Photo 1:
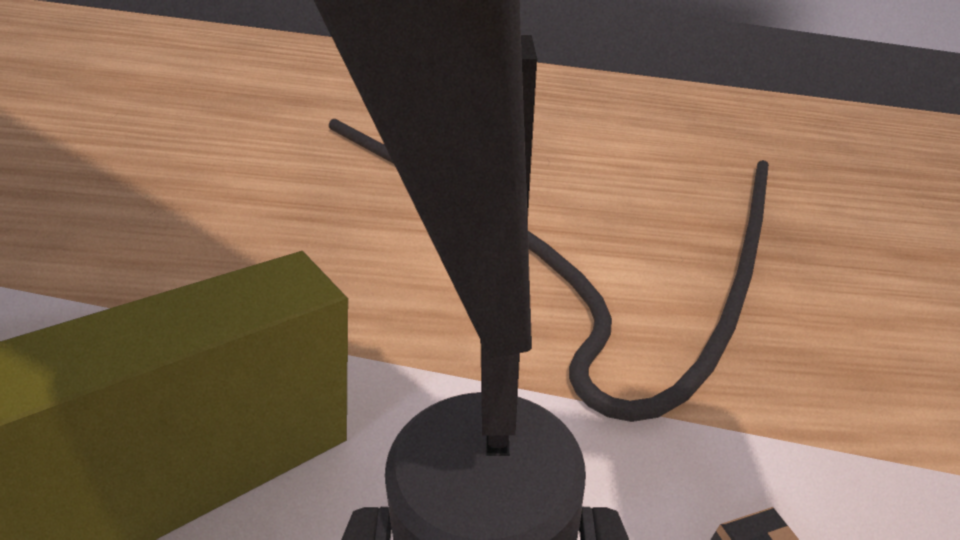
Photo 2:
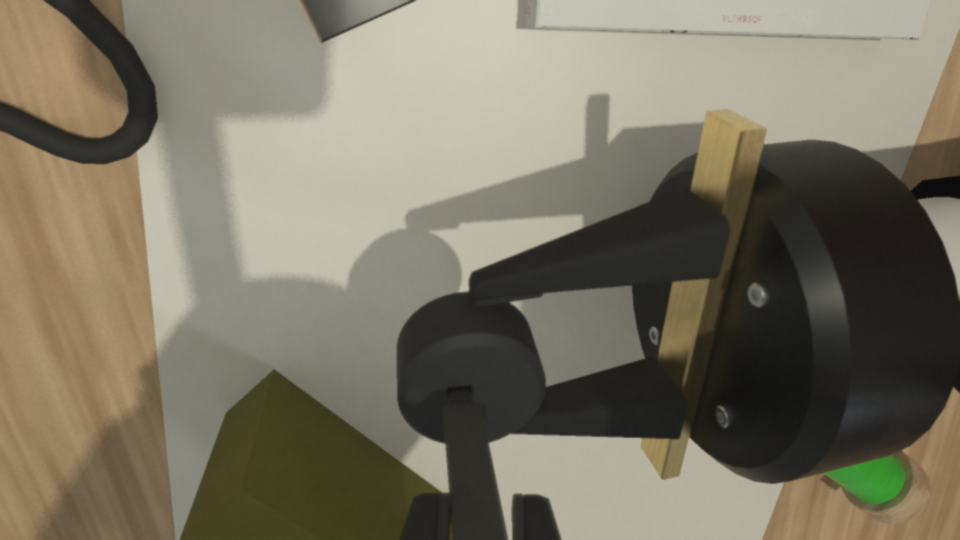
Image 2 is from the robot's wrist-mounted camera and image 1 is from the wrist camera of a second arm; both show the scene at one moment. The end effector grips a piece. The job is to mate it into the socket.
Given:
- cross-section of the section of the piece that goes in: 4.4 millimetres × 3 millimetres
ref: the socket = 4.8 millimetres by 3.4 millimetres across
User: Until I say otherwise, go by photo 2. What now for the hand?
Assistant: It's lined up and straight, so slide it straight in.
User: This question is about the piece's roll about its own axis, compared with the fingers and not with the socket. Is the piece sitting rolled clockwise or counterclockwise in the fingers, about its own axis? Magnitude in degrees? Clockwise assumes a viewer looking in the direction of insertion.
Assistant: 0°
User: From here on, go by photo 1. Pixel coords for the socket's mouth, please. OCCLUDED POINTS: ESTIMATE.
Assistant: (497, 442)
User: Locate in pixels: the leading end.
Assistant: (497, 441)
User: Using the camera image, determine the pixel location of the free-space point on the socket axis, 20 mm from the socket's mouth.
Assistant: (499, 344)
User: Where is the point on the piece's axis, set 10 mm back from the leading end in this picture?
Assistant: (498, 395)
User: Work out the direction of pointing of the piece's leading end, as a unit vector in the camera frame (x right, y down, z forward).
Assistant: [0.00, 0.83, 0.56]
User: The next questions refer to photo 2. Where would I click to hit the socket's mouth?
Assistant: (459, 393)
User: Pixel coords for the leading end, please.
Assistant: (459, 393)
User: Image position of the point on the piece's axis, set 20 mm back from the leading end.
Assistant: (470, 474)
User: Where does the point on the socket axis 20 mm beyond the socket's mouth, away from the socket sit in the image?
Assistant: (471, 473)
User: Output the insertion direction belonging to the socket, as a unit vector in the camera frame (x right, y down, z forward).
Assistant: [-0.13, -0.52, 0.84]
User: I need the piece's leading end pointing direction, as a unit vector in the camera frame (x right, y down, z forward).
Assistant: [-0.13, -0.52, 0.84]
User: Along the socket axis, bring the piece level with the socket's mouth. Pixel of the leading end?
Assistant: (459, 392)
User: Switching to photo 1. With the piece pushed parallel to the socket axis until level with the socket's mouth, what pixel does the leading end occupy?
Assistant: (497, 441)
